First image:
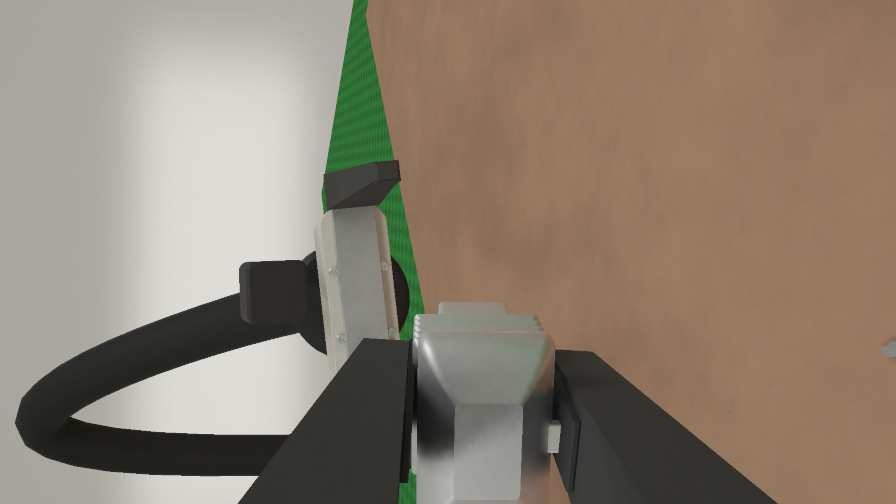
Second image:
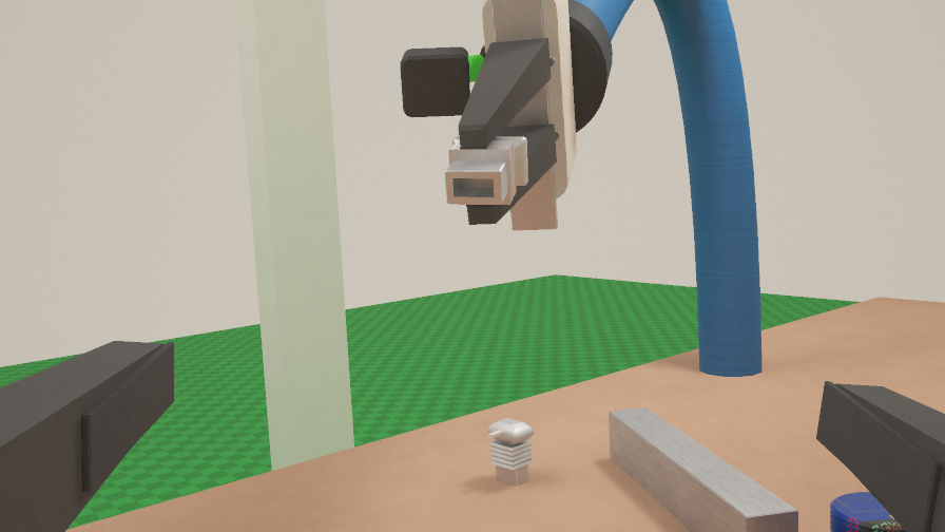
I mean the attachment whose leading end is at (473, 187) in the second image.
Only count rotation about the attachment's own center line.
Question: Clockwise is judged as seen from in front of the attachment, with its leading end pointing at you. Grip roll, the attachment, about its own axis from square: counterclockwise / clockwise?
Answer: clockwise

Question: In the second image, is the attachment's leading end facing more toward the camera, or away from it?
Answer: toward
